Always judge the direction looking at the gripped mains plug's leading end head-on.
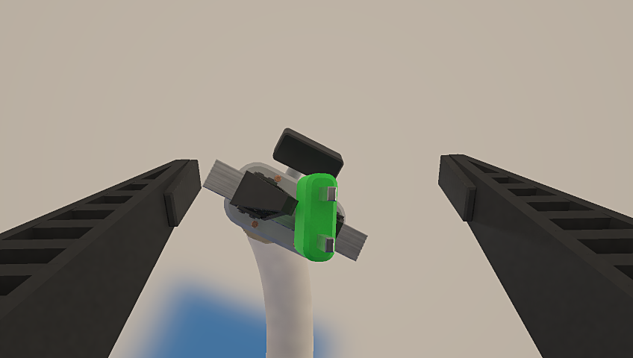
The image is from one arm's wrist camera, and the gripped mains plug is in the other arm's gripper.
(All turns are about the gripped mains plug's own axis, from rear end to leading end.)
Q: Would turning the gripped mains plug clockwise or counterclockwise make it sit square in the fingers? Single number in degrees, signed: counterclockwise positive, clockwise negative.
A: -23.9
